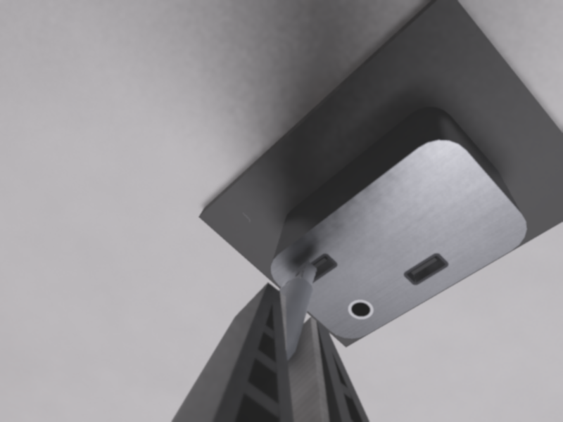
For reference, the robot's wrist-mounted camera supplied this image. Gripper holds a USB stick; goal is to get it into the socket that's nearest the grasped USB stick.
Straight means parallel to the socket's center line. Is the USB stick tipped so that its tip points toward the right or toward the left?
Its tip points toward the right.
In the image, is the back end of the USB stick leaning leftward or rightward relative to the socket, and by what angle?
Leftward, 4.3°
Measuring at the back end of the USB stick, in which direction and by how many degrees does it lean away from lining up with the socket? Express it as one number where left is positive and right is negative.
+4.3°
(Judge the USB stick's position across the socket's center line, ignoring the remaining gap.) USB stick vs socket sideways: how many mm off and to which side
5.3 mm, left
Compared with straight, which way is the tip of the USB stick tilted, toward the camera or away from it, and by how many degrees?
Away from the camera, 5.1°
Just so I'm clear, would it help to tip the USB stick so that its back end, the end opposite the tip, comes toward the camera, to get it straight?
No
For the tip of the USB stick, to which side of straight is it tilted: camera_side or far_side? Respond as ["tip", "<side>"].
["tip", "far_side"]
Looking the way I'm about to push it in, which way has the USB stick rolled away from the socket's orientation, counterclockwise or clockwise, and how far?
Counterclockwise, 4.2°.
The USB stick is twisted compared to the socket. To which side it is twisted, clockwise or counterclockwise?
Counterclockwise
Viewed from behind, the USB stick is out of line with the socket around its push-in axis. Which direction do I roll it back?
Clockwise
